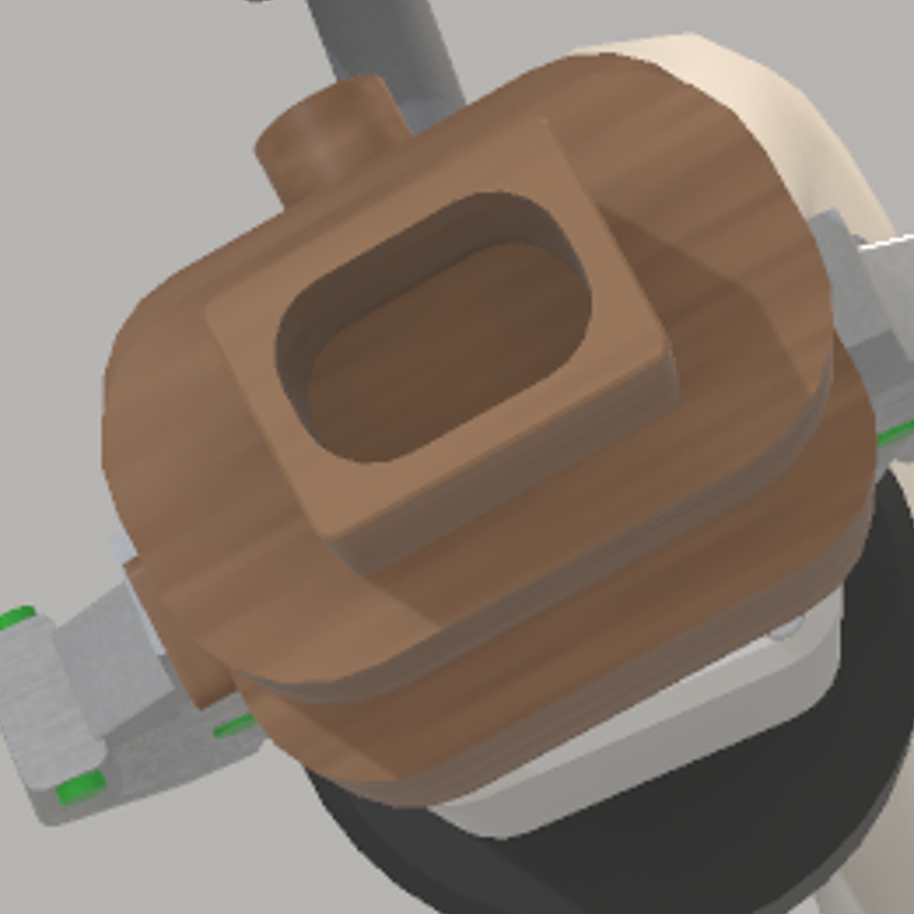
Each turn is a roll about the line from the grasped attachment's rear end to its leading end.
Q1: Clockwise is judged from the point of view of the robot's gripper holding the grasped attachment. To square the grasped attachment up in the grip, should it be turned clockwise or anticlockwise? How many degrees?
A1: 5° anticlockwise

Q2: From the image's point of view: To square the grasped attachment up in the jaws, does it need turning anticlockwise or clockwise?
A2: clockwise

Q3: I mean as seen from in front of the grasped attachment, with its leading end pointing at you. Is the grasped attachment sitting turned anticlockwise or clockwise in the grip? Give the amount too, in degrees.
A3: 5° anticlockwise
